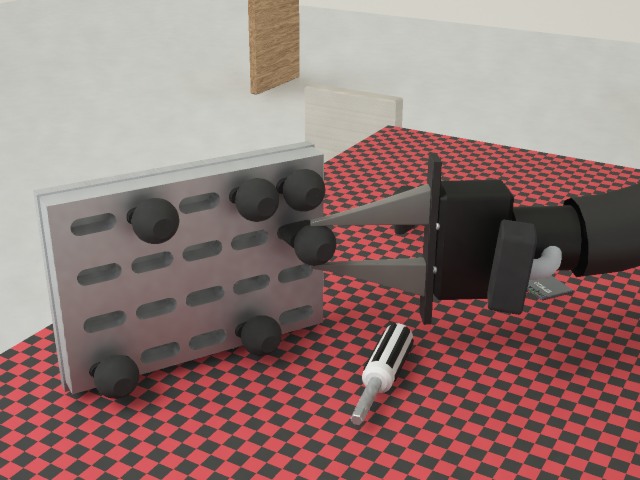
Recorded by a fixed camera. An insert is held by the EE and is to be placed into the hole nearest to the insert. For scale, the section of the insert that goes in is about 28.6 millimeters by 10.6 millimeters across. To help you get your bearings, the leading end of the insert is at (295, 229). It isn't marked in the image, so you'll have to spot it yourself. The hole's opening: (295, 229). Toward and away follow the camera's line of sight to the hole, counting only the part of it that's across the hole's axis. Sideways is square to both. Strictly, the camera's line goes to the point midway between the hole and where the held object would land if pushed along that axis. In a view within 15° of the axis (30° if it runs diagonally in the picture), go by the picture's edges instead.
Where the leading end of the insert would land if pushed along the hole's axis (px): (295, 229)
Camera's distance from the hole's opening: 64.6 cm
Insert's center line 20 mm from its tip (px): (308, 239)
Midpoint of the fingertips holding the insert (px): (310, 244)
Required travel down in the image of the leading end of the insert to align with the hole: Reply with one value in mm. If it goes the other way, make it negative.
0.3
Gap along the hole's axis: 0.2 mm
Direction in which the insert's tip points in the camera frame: [-0.49, -0.37, 0.79]
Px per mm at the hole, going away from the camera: 1.1
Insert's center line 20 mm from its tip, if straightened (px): (308, 239)
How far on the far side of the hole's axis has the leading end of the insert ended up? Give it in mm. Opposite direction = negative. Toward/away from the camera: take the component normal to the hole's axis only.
-0.5
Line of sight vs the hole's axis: 36°
